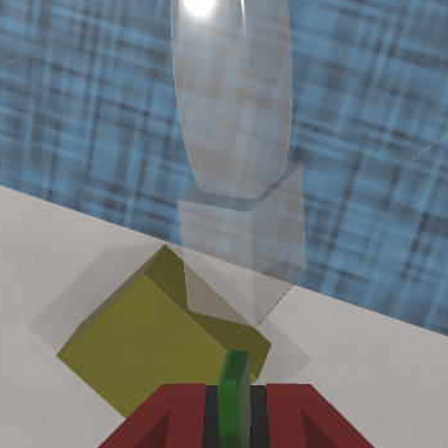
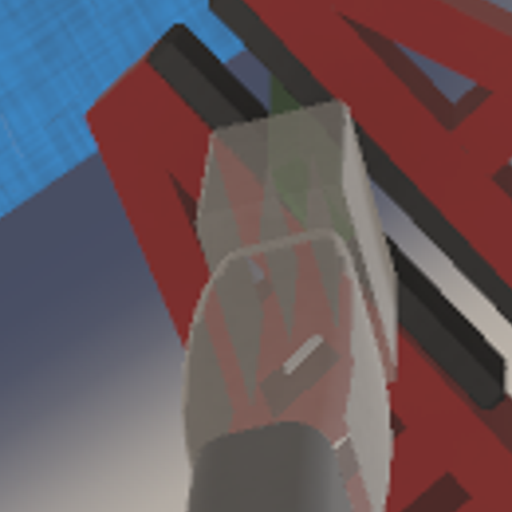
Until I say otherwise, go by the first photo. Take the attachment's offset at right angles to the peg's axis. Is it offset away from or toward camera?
Away
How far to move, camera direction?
2 mm toward the camera.
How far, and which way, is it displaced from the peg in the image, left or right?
2 mm right
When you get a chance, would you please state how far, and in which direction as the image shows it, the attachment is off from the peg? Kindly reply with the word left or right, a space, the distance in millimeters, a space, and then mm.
right 2 mm
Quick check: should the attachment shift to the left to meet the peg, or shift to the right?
It should shift to the left.
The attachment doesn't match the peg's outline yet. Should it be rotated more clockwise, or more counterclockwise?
It should be rotated more counterclockwise.
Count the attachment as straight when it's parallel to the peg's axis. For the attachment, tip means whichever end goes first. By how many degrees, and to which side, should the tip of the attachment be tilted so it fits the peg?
2° to the left
